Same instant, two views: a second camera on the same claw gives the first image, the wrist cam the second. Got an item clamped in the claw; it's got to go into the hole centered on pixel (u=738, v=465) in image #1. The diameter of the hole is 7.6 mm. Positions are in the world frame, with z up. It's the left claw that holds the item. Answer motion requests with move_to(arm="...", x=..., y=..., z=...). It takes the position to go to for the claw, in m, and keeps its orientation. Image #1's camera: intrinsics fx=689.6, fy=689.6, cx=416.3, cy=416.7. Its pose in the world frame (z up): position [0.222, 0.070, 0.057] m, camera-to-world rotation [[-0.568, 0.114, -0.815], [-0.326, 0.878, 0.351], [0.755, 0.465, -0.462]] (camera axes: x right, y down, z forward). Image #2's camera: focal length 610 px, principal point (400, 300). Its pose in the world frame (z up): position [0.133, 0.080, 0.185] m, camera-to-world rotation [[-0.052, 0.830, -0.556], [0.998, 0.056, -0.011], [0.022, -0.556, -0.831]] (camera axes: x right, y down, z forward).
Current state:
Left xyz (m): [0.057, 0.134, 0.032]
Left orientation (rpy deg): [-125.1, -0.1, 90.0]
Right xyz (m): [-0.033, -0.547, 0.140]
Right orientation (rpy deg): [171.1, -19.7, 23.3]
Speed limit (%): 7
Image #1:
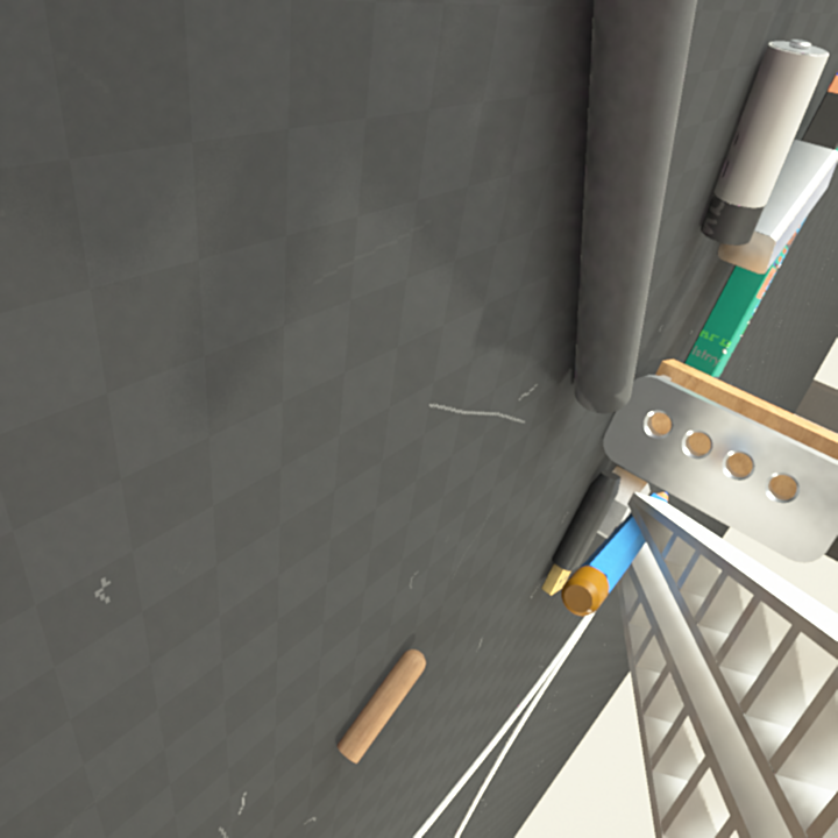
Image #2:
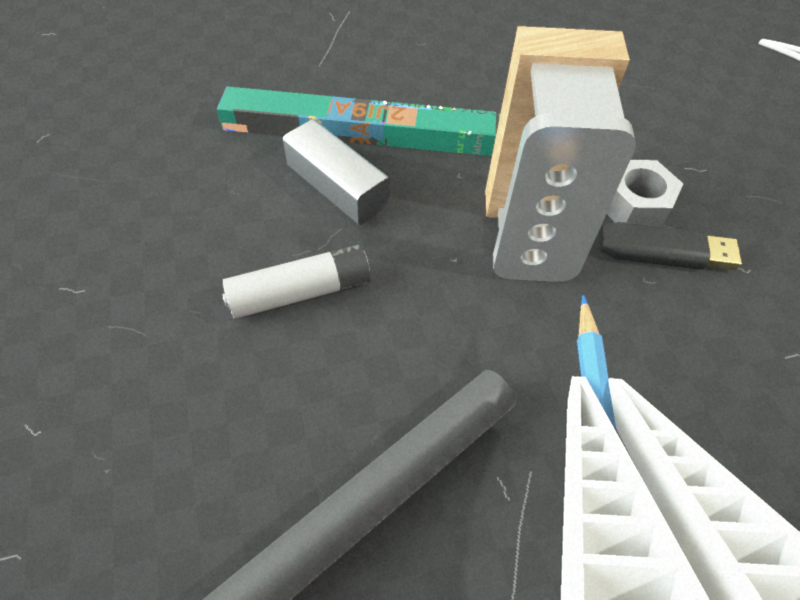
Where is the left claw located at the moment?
[0.057, 0.134, 0.032]
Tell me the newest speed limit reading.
7%
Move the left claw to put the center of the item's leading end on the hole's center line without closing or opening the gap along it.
move_to(arm="left", x=0.057, y=0.124, z=0.043)
